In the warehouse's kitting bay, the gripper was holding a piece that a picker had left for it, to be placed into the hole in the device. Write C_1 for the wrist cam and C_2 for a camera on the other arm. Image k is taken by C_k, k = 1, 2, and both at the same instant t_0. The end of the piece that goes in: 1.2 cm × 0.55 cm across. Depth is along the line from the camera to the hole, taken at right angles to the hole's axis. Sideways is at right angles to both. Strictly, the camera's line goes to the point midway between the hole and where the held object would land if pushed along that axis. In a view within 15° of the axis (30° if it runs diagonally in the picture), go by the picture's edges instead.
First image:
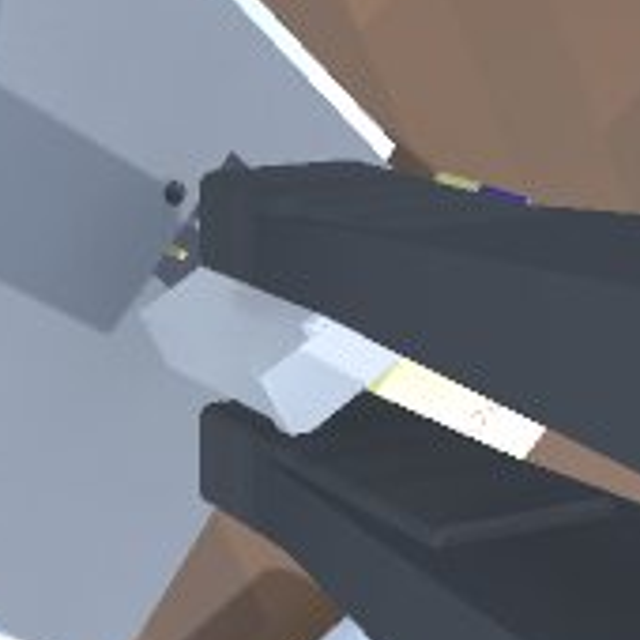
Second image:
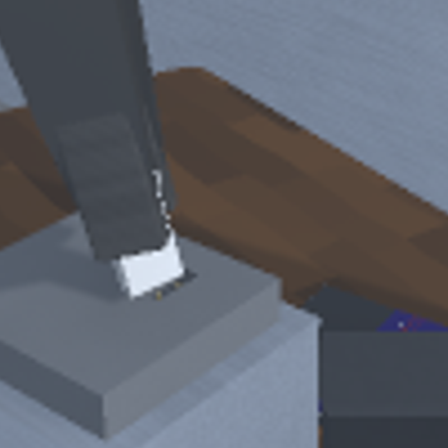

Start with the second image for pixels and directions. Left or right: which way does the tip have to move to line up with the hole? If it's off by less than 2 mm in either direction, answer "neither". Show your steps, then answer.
Tip at (153, 282), hole at (168, 282)
Gap along the axis ≈ 3.0 mm
Pushed straight in, it lands at (154, 295)
Its miss has a component of 14.9 px left
Scale that way ≈ 4.8 px/mm
Offset = 14.9 / 4.8 = 3.1 mm
=> Right

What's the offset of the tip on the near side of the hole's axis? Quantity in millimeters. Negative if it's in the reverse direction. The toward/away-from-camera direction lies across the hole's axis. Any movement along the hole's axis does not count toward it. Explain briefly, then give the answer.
The second image: tip at (153, 282), hole at (168, 282)
The first image: tip at (207, 296), hole at (212, 229)
Let g be the gap along the axis, d the offset away from the second image's camera, and s the offset to the right in the second image
s ≈ -3.1 mm
In the second image it looks 0.2 mm out along the axis: 0.85 g + 0.53 d = 0.2
In the first image it looks 5.4 mm across the axis (down is positive): -0.88 d - 0.47 s = 5.4
Solving: g = 3.0 mm, d = -4.5 mm
=> 4.5

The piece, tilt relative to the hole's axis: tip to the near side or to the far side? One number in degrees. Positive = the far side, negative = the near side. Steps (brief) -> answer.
Tip at (153, 282)
10 mm back along its center line: (140, 240)
If it were straight, that would be at (150, 240)
The difference has a component of 2.8 px to the far side
At about 2.44 px/mm, that's 2.8 / 2.44 = 1.1 mm
Its tail end leans asin(1.1 / 10) = 6° that way, so its tip points to the near side
=> -6

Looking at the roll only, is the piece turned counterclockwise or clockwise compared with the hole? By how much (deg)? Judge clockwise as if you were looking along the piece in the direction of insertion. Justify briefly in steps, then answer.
Across its tip, its midline runs from (127, 294) to (178, 271)
Matched to the hole, that would run from (133, 296) to (173, 269)
So it's rolled about 20° clockwise
=> 20° clockwise

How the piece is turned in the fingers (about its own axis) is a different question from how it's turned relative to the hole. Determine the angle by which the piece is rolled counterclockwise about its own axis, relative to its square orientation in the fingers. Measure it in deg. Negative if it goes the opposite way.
30

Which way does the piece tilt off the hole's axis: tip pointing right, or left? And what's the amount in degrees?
12° right

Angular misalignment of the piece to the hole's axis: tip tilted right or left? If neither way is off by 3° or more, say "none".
Right
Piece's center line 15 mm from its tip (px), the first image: (292, 333)
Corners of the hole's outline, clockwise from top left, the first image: (231, 149), (270, 187), (193, 309), (152, 273)
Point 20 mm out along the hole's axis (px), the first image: (372, 287)
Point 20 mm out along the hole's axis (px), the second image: (163, 199)
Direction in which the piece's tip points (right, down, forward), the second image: [0.23, 0.90, 0.36]
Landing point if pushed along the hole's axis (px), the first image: (186, 287)

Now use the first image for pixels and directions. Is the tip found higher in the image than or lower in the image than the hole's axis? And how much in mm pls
5.4 mm lower
